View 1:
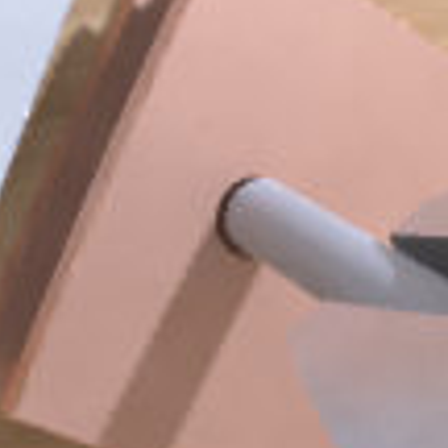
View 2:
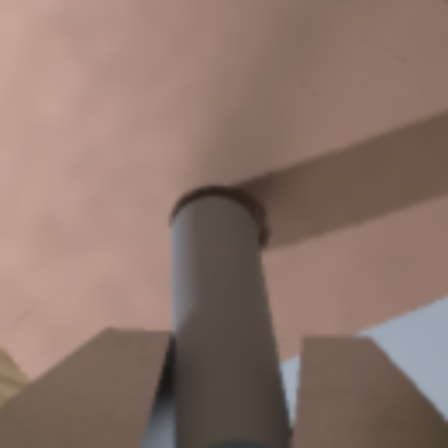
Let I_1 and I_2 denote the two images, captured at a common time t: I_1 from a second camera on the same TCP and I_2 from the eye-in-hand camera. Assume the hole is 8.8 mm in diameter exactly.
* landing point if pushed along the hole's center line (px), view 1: (253,213)

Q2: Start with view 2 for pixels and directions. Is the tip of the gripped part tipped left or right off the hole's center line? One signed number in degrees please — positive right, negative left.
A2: -7

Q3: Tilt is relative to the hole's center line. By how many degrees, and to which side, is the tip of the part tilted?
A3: 7° to the left

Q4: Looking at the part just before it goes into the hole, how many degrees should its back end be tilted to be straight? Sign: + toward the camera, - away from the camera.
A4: -11°

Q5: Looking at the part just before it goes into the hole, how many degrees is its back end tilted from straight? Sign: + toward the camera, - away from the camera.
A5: +11°
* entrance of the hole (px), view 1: (252,219)

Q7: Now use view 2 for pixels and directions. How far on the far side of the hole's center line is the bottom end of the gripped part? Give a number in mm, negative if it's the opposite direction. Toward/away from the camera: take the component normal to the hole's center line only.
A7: +0.5

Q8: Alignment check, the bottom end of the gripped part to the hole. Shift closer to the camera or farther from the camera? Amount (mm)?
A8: closer, 0.5 mm
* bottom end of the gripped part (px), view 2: (213,235)
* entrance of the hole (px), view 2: (220,226)
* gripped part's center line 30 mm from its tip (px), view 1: (409,309)
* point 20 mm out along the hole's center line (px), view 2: (193,357)
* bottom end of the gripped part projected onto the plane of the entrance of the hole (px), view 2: (215,229)
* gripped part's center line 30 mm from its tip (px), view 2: (230,406)
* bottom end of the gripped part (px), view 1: (258,214)

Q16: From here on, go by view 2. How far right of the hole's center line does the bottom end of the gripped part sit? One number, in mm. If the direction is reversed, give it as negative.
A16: -0.5
